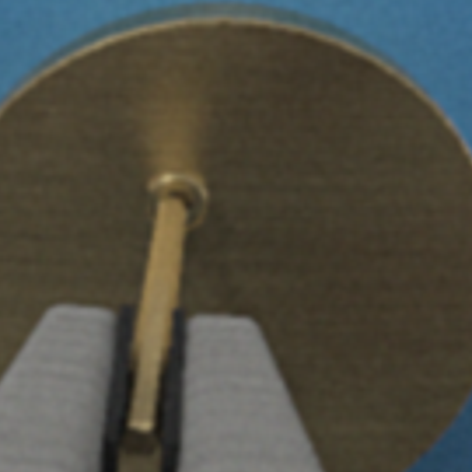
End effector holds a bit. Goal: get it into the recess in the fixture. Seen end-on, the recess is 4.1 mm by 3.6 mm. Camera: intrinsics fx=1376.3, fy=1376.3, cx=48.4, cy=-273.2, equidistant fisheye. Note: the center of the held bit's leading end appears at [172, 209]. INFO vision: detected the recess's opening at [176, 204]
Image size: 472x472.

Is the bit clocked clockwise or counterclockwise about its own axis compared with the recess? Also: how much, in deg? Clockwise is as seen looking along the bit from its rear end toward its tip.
Unclear from this view: probably between 11° clockwise and 21° counterclockwise. I'd look again from closer, or from another side.
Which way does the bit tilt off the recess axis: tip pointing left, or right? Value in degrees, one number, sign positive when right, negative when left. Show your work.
Tip at [172, 209]
50 mm back along its center line: [153, 343]
If it were straight, that would be at [161, 365]
The difference has a component of 9.8 px left
At about 9.94 px/mm, that's 9.8 / 9.94 = 1.0 mm
Its rear end leans asin(1.0 / 50) = 1° that way, so its tip points right
Answer: 1
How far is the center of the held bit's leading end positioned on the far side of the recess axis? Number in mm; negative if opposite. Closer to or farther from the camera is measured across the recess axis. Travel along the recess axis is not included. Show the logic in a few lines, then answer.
Tip at [172, 209], recess at [176, 204]
Gap along the axis ≈ 1.6 mm
Pushed straight in, it lands at [172, 205]
Its miss has a component of 1.4 px farther from the camera
Scale that way ≈ 6.82 px/mm
Offset = 1.4 / 6.82 = 0.2 mm
Answer: 0.2
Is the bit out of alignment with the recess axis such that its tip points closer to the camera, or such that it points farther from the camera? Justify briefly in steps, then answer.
If it were straight, the bit would be seen about 19° from end-on
It's seen about 16° from end-on
Its rear end leans 19 - 16 = 3° closer to the camera, so its tip points farther from the camera
Answer: Farther
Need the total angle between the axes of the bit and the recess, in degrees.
3
